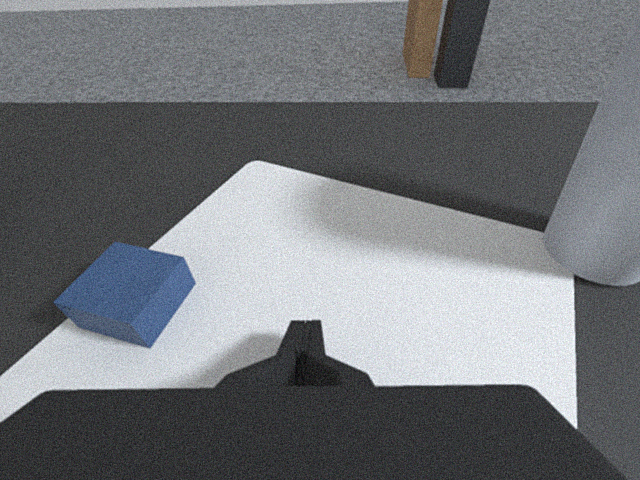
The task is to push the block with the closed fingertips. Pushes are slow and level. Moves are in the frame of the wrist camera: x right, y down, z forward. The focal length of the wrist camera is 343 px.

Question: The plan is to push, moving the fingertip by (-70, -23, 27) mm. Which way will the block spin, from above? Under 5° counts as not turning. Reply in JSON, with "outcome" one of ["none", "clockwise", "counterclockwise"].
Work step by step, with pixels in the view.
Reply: The push goes from (306, 336) to (161, 271).
In the view, it goes mostly left.
The center of mass is at (131, 291).
The push's line passes above the center of mass.
Pushing left, above the center of mass, turns it counterclockwise.
Answer: {"outcome": "counterclockwise"}

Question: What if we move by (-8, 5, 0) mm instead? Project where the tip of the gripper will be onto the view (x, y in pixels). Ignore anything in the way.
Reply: (286, 349)
